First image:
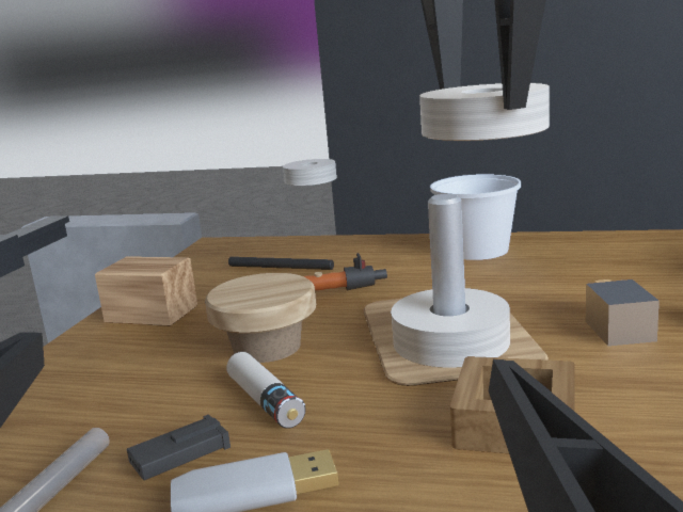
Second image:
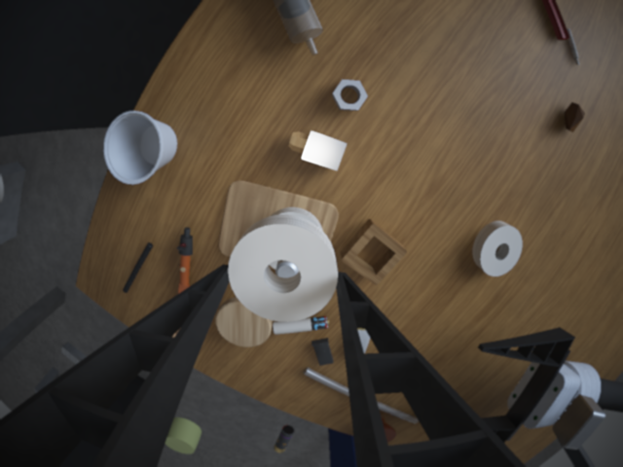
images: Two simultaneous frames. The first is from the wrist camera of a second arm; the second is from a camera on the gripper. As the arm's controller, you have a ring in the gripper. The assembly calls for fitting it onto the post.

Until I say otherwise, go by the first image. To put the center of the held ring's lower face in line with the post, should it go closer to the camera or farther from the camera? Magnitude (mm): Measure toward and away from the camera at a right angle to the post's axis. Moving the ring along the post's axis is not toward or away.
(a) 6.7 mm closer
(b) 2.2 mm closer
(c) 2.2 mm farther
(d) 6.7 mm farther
a
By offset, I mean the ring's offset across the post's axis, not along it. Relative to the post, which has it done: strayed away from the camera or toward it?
away
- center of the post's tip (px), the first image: (444, 196)
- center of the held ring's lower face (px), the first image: (484, 130)
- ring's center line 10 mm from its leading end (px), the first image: (483, 101)
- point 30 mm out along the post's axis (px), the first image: (440, 112)
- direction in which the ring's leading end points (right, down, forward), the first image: [0.09, 0.95, 0.30]
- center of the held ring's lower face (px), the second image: (284, 262)
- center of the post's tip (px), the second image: (286, 273)
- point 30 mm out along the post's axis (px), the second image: (281, 303)
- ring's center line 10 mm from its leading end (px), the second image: (283, 272)
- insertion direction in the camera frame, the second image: [0.00, -0.32, 0.95]
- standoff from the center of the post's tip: 22.0 mm
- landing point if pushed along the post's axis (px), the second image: (288, 244)
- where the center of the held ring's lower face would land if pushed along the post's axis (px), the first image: (485, 190)
